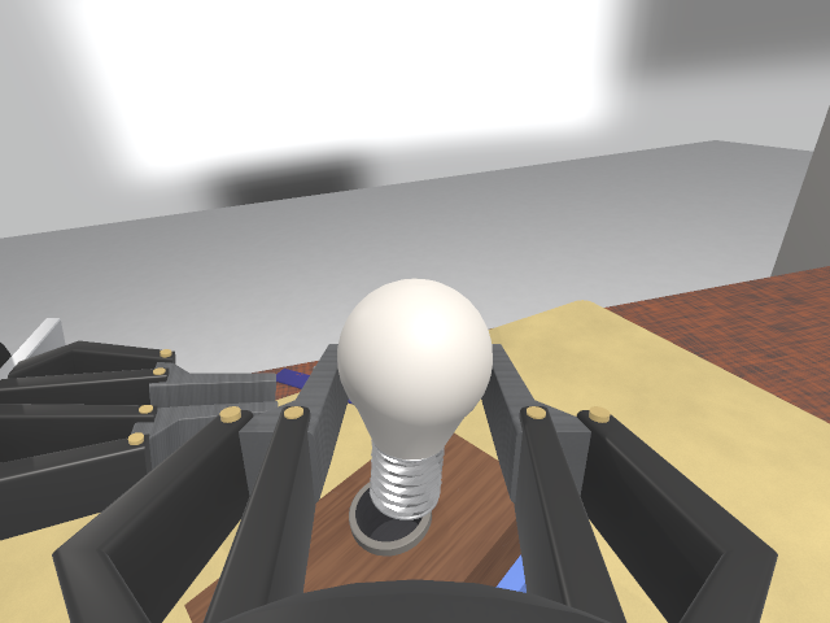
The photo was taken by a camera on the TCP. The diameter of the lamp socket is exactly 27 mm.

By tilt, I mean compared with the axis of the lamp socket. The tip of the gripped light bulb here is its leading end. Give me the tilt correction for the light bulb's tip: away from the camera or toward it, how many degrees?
Away from the camera, 7°

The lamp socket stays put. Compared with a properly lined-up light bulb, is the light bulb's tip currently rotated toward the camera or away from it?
The tip is rotated 7° toward the camera.

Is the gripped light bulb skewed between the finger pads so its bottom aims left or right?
left

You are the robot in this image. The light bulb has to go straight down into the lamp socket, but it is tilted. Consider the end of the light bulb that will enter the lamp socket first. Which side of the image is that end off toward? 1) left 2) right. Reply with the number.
1

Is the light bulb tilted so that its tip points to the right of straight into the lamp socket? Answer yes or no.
no

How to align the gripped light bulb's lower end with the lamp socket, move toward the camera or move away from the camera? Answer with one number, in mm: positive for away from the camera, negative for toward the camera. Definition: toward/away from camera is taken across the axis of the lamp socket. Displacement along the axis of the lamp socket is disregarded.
4.9

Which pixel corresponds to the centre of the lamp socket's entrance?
x=389, y=508

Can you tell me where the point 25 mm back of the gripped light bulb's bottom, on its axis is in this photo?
x=408, y=436

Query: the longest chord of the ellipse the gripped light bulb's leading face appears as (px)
64

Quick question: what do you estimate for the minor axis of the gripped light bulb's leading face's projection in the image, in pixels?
49

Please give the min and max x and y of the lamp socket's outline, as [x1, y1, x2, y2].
[355, 479, 424, 541]

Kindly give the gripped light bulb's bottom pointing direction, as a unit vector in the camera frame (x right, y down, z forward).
[-0.07, 0.94, 0.34]

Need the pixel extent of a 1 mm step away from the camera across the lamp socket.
2.3

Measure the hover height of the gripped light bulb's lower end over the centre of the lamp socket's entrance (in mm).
12.5

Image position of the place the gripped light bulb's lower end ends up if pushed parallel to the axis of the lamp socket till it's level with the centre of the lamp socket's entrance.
x=408, y=515

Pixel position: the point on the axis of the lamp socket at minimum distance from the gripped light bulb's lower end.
x=385, y=486

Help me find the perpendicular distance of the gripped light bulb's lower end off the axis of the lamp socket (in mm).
8.0
